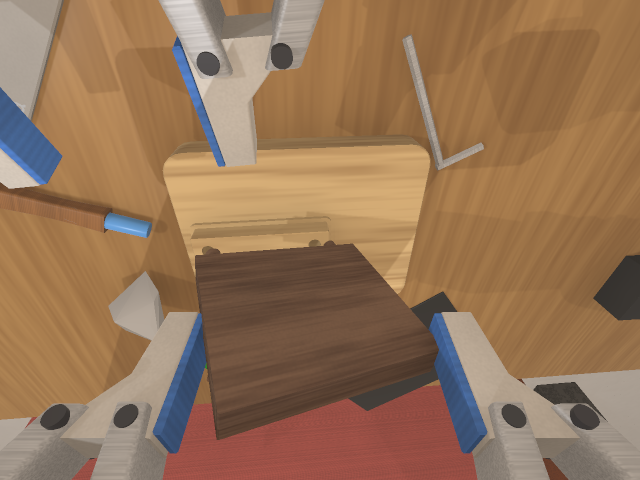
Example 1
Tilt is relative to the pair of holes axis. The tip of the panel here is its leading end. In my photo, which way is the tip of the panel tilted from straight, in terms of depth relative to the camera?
Away from the camera
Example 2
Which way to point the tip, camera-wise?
Toward the camera.
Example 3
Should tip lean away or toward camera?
toward
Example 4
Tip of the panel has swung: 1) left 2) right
1
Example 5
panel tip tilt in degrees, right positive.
-17
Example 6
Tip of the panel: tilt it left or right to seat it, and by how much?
Right by 17°
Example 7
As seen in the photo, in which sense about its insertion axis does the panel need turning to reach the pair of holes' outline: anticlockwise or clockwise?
anticlockwise
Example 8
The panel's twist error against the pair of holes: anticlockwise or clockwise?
The twist error is clockwise.
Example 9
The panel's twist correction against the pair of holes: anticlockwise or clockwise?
The twist correction is anticlockwise.
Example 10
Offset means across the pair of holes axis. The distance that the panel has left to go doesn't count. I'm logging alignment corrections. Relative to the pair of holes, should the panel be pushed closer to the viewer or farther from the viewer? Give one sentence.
It should be pushed farther from the viewer.
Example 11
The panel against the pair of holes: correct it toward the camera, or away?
away
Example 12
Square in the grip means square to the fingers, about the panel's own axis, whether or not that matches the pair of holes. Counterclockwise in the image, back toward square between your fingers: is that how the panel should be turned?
Yes
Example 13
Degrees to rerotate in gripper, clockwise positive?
-11°
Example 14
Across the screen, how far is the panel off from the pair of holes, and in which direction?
5.4 mm to the right
